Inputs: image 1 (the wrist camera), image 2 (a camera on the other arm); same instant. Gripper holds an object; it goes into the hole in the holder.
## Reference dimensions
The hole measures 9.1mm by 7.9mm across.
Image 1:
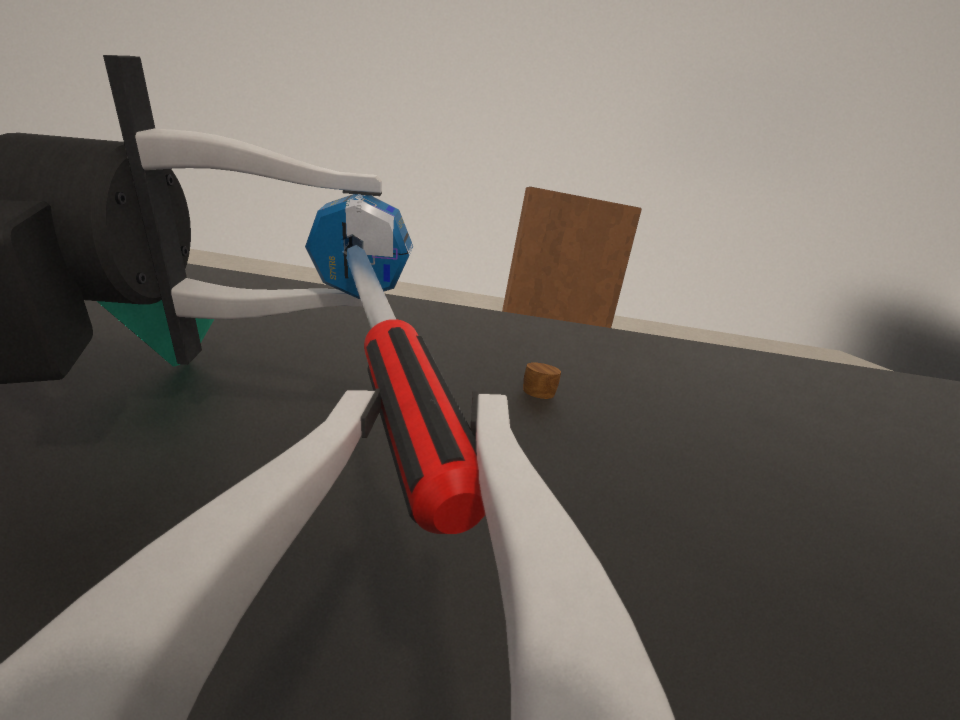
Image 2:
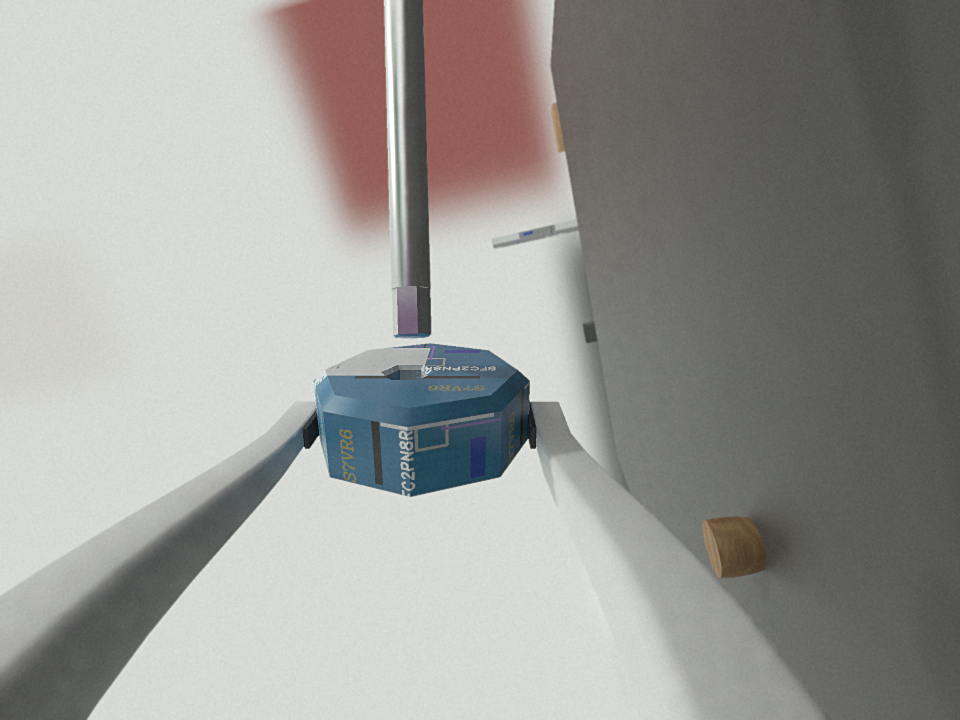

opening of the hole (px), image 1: (352, 246)
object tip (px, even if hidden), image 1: (355, 254)
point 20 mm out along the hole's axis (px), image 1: (341, 261)
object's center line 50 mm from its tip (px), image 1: (373, 297)
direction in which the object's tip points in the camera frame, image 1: [-0.32, -0.47, 0.82]
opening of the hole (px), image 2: (407, 372)
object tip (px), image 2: (412, 337)
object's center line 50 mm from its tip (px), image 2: (406, 100)
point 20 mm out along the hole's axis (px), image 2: (403, 275)
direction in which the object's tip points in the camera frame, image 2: [0.03, 1.00, -0.03]
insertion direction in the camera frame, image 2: [0.00, 0.95, 0.31]
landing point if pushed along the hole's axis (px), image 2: (413, 367)
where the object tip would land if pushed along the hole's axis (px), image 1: (358, 249)
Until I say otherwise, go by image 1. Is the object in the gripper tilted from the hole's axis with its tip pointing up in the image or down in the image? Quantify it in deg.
0°
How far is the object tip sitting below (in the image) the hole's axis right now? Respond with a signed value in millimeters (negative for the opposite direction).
1
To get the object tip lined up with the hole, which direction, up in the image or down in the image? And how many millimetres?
up, 1 mm
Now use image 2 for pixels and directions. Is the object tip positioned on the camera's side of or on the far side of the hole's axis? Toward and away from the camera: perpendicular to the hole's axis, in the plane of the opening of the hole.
far side
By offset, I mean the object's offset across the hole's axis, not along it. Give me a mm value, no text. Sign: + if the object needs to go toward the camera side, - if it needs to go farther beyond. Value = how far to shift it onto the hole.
3
